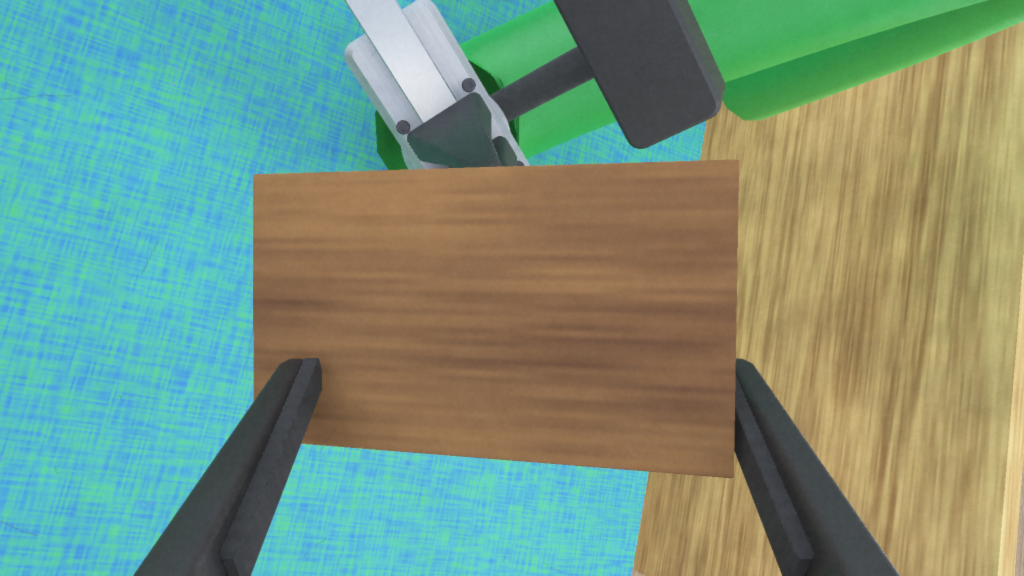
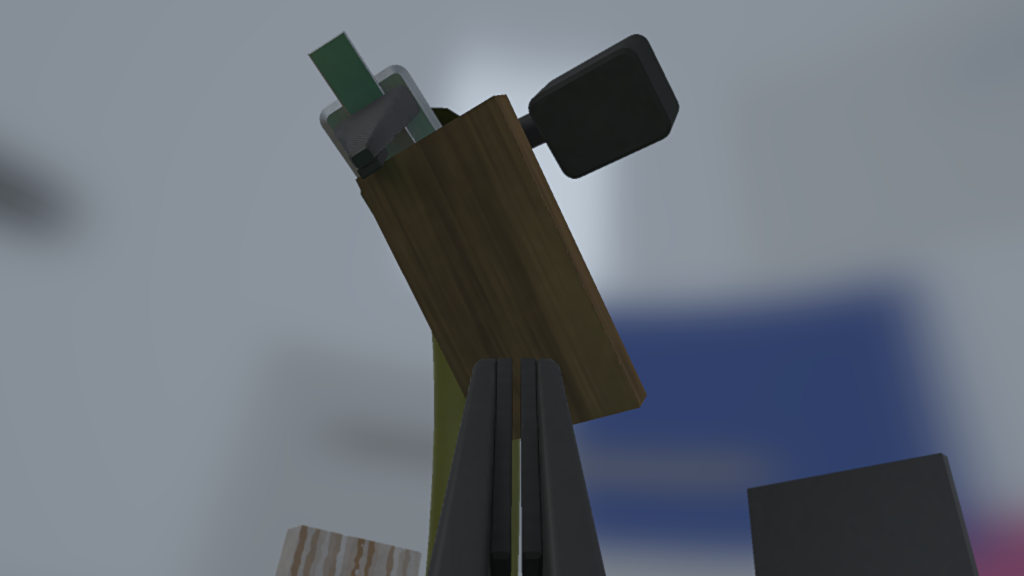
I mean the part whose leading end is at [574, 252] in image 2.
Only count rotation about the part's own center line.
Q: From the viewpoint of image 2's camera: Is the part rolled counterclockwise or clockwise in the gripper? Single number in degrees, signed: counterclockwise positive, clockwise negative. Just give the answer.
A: -14
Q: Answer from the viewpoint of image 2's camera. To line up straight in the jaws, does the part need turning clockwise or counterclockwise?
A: Counterclockwise
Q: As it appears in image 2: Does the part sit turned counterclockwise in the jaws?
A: No
